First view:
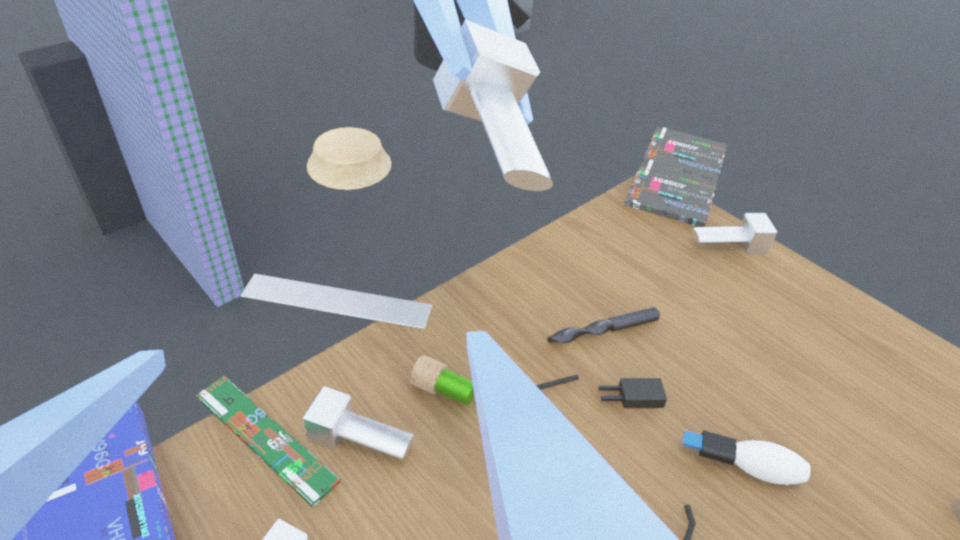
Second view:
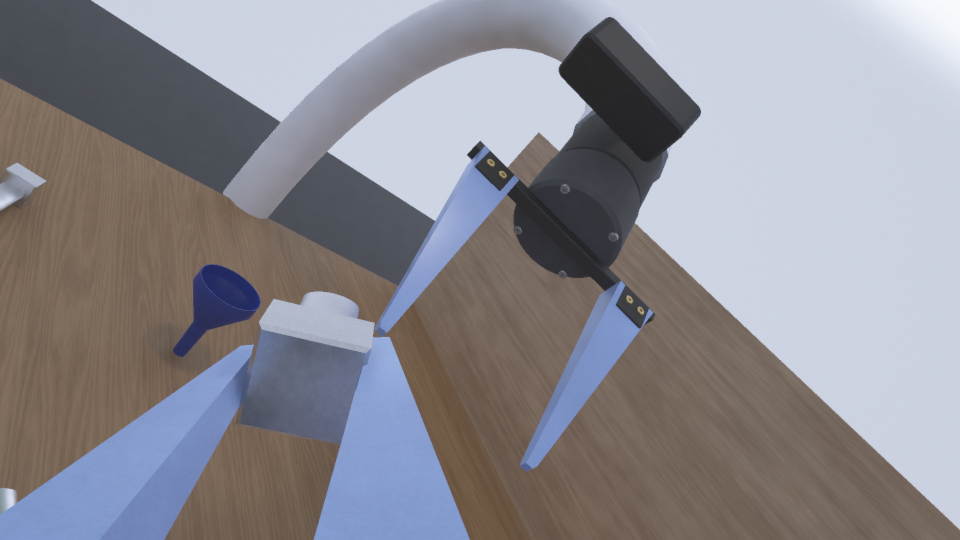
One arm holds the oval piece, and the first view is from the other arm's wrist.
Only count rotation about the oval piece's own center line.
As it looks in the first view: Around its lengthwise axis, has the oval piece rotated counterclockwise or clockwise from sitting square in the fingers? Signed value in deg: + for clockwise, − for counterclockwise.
-18

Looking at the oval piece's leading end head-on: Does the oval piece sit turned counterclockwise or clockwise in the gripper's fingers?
counterclockwise

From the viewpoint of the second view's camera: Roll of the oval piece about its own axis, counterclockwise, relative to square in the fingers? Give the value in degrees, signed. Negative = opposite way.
-18
